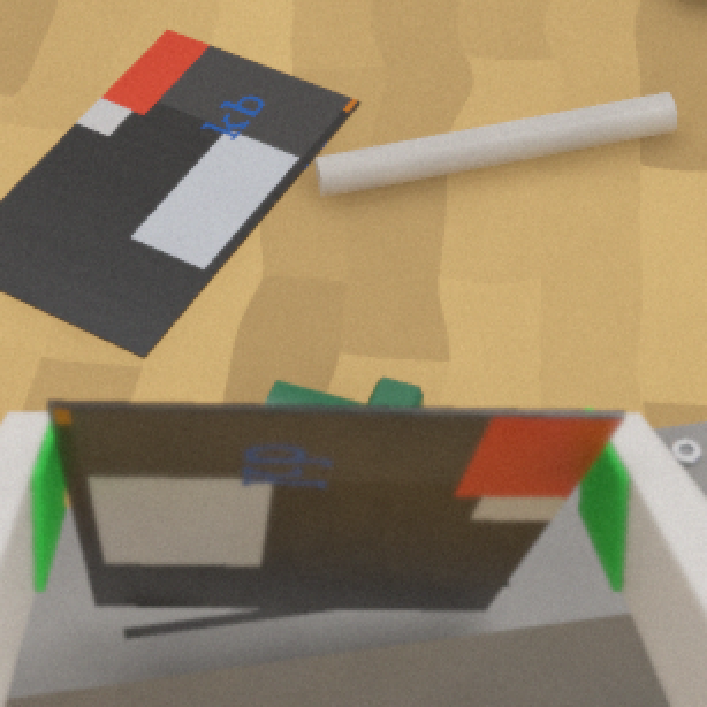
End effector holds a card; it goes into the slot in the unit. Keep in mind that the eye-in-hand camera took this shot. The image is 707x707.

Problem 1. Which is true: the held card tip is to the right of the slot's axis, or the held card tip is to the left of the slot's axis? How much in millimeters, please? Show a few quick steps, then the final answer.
Tip at [291, 606], slot at [316, 607]
Gap along the axis ≈ 5.0 mm
Pushed straight in, it lands at [293, 624]
Its miss has a component of 24.7 px to the left
Scale that way ≈ 7.11 px/mm
Offset = 24.7 / 7.11 = 3.5 mm
Answer: 3.5 mm left

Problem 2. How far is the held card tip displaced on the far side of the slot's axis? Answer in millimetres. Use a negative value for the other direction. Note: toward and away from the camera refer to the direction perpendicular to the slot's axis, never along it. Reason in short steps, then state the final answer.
Tip at [291, 606], slot at [316, 607]
Gap along the axis ≈ 5.0 mm
Pushed straight in, it lands at [293, 624]
Its miss has a component of 14.3 px nearer to the camera
Scale that way ≈ 6.2 px/mm
Offset = 14.3 / 6.2 = 2.3 mm
Answer: -2.3

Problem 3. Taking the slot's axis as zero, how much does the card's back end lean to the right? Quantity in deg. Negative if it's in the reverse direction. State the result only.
5

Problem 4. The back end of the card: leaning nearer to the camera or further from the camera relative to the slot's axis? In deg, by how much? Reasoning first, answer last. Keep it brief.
Tip at [291, 606]
50 mm back along its center line: [314, 510]
If it were straight, that would be at [261, 383]
The difference has a component of 117.6 px nearer to the camera
At about 7.07 px/mm, that's 117.6 / 7.07 = 16.6 mm
Its back end leans asin(16.6 / 50) = 19° that way, so its tip points further from the camera
Answer: 19° nearer

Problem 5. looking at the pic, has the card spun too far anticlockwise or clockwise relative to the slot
clockwise

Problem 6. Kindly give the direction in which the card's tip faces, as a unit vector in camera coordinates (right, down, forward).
[-0.05, 0.37, 0.93]

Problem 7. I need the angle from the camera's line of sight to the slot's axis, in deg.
31

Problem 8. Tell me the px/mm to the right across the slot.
7.1

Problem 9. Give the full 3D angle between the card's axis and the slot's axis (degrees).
20
